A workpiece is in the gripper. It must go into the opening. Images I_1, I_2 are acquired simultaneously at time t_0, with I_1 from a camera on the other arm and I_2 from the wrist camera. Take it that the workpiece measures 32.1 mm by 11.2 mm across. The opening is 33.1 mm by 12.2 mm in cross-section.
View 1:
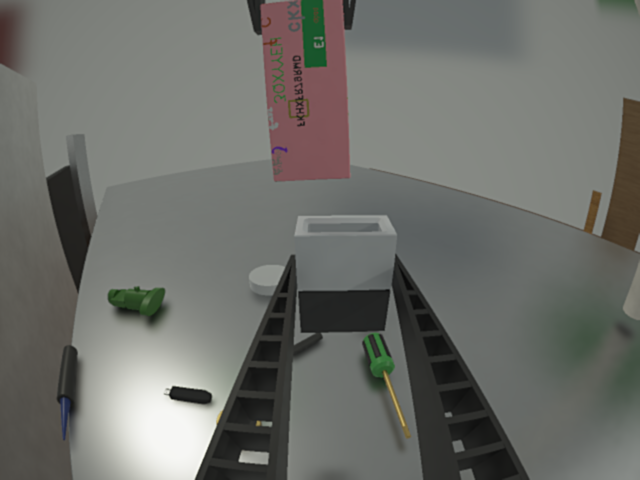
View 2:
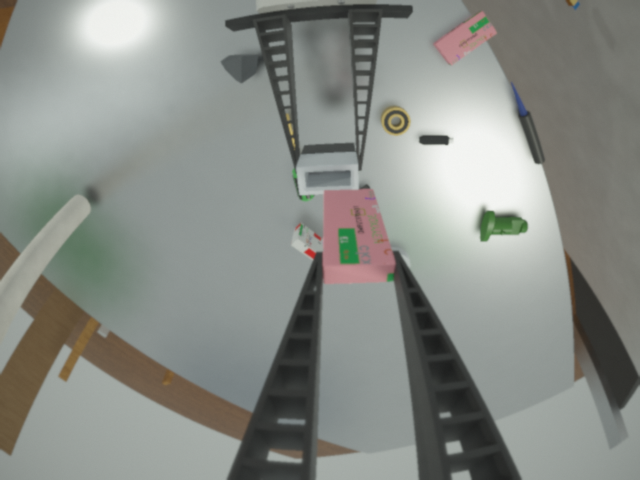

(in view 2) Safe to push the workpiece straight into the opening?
No. Tilt the workpiece's tail end 2° to the left, pivoting on its leading end. Move the workpiece 14.1 mm to the left and 2.9 mm nearer to the camera. Then push it straight in.
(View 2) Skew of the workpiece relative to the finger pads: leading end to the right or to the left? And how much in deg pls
Left, 1°
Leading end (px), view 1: (312, 177)
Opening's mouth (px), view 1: (344, 224)
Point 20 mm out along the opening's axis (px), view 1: (345, 180)
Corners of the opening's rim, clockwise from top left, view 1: (308, 219), (378, 219), (383, 229), (306, 230)
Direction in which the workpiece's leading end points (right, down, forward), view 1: [0.05, 0.90, 0.43]
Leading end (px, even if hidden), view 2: (348, 196)
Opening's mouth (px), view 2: (327, 180)
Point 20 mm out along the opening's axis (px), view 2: (327, 192)
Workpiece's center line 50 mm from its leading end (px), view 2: (354, 241)
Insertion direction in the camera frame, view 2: [0.05, -0.57, 0.82]
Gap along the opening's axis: 20.9 mm
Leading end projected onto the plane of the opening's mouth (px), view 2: (347, 183)
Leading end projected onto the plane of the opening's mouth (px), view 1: (313, 221)
